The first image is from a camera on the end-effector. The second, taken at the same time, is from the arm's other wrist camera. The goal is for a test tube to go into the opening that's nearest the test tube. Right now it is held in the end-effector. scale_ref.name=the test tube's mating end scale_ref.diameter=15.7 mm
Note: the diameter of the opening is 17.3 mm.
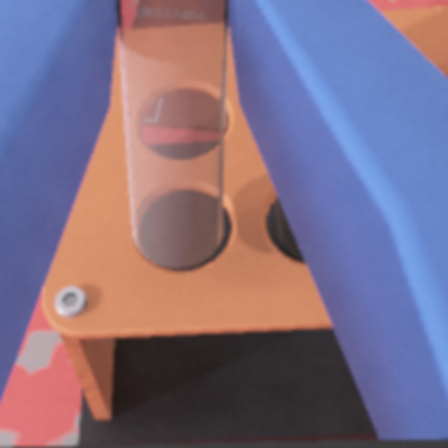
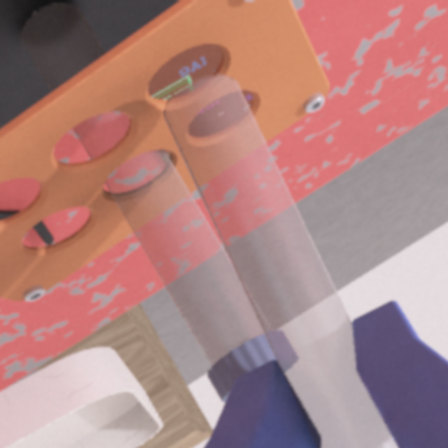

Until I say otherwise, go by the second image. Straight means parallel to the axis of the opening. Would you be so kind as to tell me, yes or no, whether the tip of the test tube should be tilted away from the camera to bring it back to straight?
Yes
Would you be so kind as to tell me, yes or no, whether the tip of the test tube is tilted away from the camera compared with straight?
No
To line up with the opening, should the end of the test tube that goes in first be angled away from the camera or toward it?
away
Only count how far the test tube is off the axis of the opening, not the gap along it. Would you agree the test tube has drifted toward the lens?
Yes
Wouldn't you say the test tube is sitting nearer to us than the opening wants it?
Yes
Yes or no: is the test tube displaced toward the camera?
Yes
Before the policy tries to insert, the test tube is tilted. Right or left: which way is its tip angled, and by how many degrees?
Right, 6 degrees
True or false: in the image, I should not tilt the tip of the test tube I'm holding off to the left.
False
